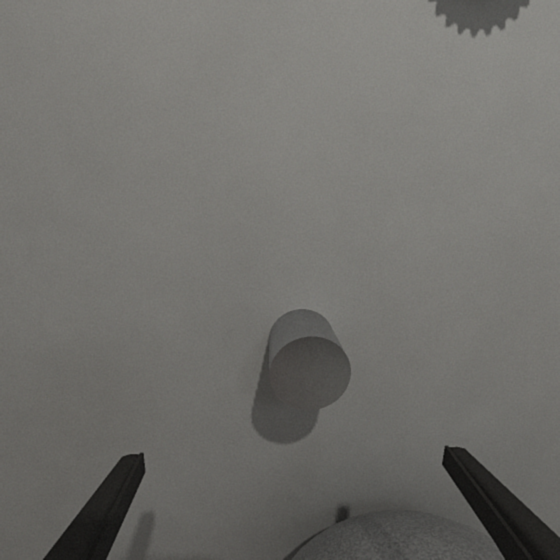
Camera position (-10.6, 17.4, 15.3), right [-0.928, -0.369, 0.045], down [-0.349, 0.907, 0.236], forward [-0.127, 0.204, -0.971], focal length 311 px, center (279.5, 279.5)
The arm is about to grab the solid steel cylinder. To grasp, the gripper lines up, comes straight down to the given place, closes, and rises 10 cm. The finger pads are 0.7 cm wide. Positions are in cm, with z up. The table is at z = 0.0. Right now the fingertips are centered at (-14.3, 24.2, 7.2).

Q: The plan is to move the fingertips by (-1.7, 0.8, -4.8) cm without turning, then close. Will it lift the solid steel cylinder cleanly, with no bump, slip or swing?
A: No

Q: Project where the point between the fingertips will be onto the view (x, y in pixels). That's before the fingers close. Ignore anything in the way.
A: (313, 401)

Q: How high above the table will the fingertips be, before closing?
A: 2.4 cm
